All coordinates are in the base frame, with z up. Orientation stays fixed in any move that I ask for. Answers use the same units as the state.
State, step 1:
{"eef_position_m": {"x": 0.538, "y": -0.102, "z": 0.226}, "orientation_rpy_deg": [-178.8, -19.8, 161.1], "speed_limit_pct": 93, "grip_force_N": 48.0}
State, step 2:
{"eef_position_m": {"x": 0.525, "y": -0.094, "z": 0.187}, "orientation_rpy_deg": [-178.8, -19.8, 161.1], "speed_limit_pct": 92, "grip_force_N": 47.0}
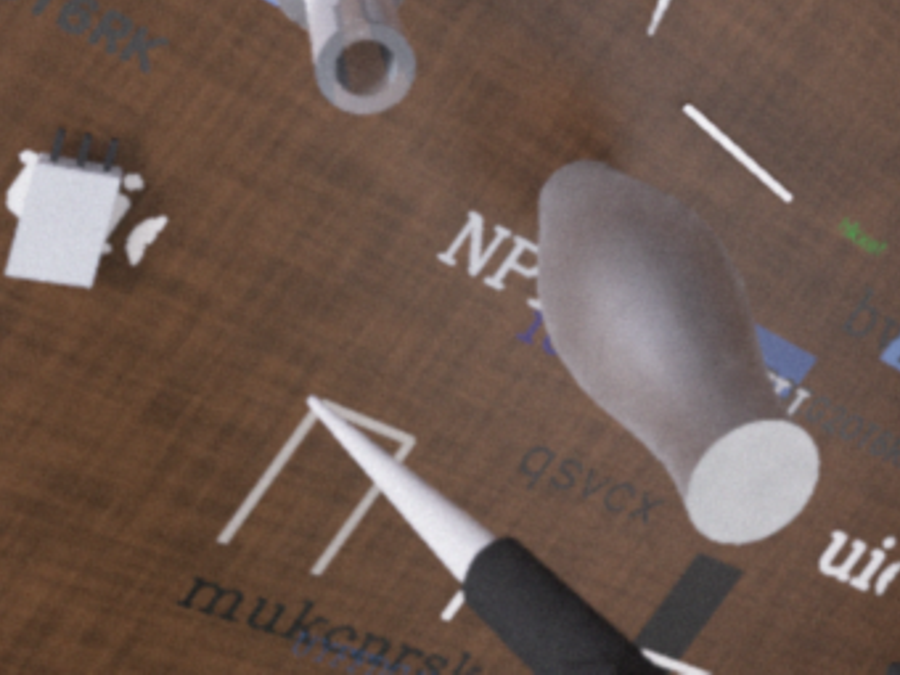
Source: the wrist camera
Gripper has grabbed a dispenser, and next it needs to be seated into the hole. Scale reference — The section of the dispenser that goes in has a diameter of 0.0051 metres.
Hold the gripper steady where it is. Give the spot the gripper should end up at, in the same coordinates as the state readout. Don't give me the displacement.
{"x": 0.525, "y": -0.094, "z": 0.187}
